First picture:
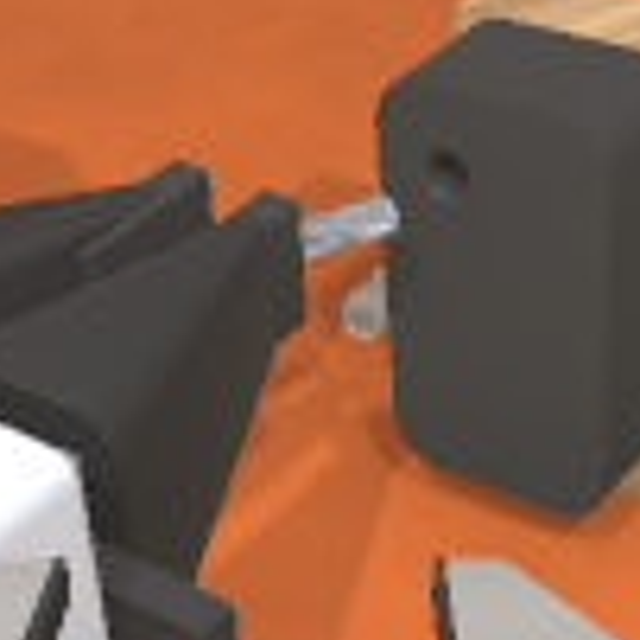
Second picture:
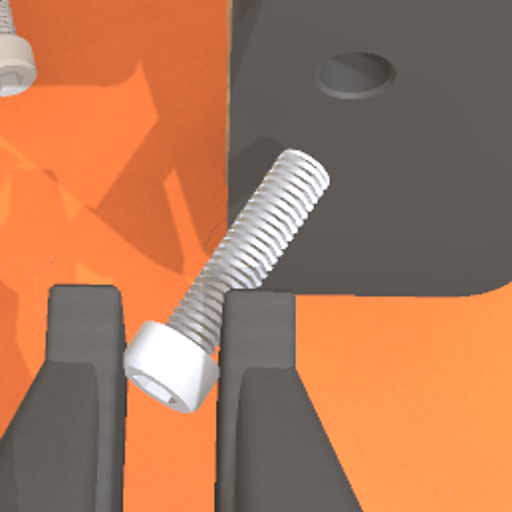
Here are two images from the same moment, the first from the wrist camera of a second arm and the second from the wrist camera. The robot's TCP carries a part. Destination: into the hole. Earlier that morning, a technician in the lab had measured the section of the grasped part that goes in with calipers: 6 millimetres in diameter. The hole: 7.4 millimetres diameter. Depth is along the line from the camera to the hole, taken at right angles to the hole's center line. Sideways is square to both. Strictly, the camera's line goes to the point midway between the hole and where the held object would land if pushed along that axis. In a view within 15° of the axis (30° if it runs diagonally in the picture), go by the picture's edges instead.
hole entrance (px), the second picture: (354, 76)
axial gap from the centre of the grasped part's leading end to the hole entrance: 8.5 mm
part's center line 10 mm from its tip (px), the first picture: (326, 233)
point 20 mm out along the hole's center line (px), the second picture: (355, 258)
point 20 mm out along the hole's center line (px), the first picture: (369, 238)
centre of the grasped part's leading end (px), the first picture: (389, 213)
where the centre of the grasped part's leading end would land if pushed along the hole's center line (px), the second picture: (306, 93)
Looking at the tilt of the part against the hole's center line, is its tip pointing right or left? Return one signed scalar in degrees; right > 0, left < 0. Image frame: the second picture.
+32
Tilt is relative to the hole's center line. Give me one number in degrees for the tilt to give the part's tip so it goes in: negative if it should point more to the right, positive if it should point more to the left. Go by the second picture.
+32°
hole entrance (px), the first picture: (447, 176)
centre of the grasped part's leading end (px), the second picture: (306, 167)
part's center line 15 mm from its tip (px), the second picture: (226, 284)
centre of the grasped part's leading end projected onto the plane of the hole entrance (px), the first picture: (422, 187)
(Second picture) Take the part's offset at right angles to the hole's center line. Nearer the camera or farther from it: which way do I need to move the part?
Nearer the camera.
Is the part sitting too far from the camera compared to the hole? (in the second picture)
Yes
